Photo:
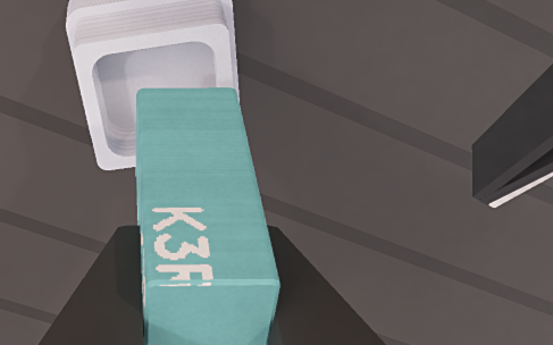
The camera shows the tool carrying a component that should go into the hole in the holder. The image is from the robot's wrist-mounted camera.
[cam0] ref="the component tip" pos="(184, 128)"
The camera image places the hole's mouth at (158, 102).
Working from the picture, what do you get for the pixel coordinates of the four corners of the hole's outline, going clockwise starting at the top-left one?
(87, 57), (214, 37), (223, 143), (109, 159)

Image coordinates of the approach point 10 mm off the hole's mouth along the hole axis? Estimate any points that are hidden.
(160, 128)

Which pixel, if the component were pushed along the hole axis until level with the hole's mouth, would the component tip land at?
(180, 96)

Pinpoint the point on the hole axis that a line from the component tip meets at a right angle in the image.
(161, 134)

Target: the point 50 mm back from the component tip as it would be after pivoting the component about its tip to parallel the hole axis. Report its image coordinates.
(203, 308)

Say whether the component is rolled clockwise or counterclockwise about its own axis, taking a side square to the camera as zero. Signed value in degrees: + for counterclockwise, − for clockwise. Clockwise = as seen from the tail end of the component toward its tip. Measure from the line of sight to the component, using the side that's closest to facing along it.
-9

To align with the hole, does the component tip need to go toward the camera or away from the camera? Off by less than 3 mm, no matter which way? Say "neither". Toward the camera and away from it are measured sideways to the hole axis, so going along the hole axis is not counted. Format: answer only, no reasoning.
neither

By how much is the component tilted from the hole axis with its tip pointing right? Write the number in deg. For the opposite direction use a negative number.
-1

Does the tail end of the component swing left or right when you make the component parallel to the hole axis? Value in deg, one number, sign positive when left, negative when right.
+1

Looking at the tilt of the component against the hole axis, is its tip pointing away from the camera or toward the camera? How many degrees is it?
0 deg

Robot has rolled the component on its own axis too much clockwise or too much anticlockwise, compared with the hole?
clockwise

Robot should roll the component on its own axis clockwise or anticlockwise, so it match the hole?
anticlockwise
